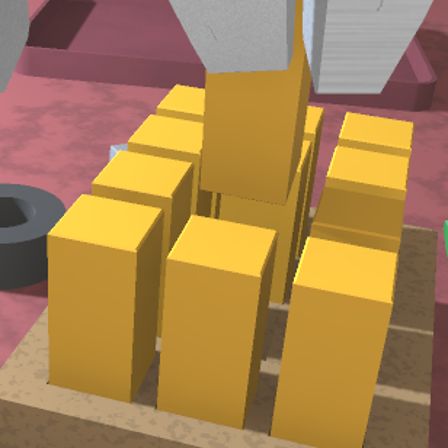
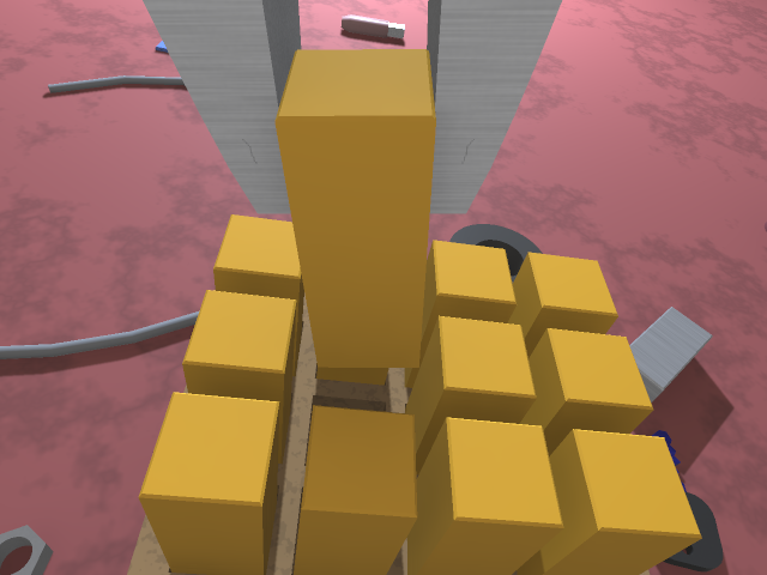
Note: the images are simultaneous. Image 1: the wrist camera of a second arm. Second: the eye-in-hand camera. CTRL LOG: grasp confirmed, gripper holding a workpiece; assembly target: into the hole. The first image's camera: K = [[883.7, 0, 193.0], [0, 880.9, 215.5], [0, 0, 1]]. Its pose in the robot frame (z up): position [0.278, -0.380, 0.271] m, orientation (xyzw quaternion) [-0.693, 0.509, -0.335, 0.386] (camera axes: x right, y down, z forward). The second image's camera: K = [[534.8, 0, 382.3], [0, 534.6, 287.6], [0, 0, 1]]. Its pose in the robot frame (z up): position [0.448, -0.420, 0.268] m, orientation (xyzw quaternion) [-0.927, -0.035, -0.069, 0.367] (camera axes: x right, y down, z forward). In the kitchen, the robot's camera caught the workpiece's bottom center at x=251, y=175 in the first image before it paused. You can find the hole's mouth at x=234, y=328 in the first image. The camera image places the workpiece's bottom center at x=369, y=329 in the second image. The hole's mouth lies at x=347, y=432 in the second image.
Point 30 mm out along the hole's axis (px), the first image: x=245, y=225
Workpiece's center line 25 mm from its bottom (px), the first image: x=260, y=78
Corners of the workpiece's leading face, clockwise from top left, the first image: x=222, y=147, x=298, y=161, x=283, y=205, x=202, y=190
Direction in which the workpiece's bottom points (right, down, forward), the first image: [-0.04, 0.79, 0.61]
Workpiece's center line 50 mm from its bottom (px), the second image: x=359, y=95
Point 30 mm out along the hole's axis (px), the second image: x=361, y=366
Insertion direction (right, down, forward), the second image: [-0.15, 0.68, 0.72]
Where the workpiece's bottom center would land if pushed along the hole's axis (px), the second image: x=347, y=431
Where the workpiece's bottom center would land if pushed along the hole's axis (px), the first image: x=233, y=329
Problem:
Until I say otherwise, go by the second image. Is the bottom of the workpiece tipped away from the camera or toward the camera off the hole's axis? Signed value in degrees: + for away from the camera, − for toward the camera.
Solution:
+1.9
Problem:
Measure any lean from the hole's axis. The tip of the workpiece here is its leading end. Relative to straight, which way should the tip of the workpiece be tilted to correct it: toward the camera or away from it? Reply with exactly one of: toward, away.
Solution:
toward
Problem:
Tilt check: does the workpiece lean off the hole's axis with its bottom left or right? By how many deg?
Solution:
Right, 9.2°
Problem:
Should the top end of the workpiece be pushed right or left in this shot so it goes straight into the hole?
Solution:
Right.
